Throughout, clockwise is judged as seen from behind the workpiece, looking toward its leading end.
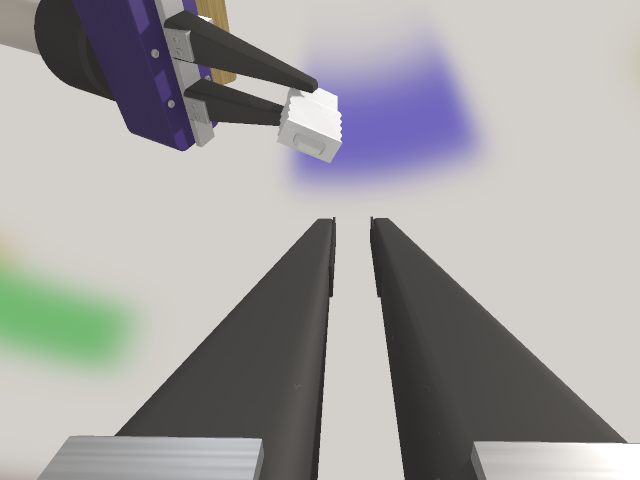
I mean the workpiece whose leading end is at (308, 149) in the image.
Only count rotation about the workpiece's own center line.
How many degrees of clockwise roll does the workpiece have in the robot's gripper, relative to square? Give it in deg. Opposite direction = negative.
-25
